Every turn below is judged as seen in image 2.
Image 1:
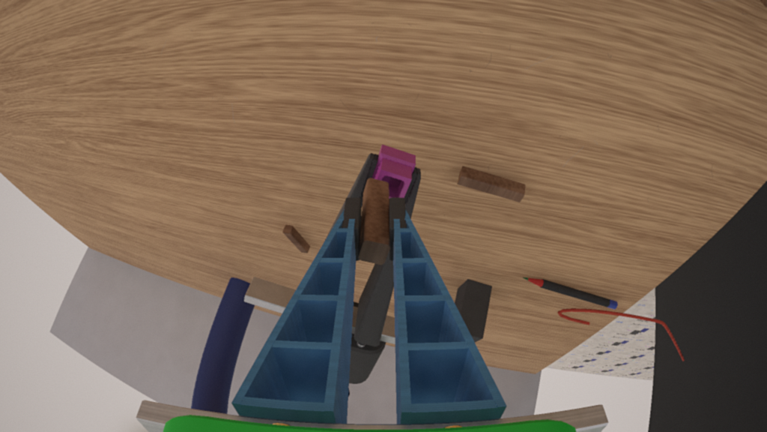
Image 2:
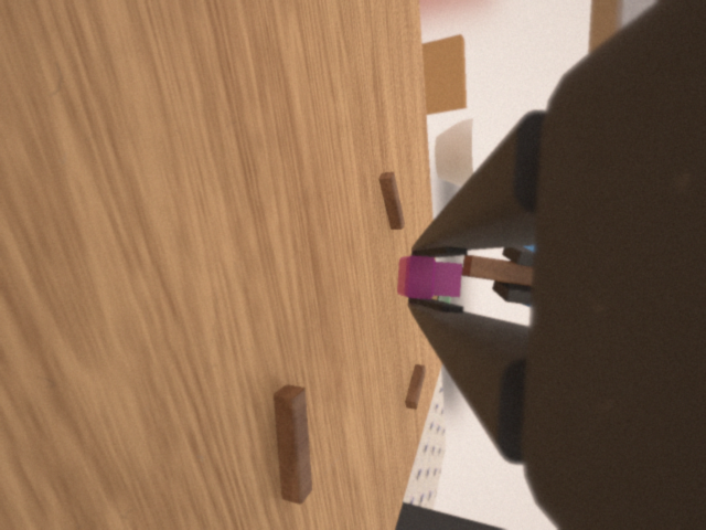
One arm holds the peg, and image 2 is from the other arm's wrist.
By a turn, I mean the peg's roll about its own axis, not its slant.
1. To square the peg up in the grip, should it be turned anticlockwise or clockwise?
clockwise
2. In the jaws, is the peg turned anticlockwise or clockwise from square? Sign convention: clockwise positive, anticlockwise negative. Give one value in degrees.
-16
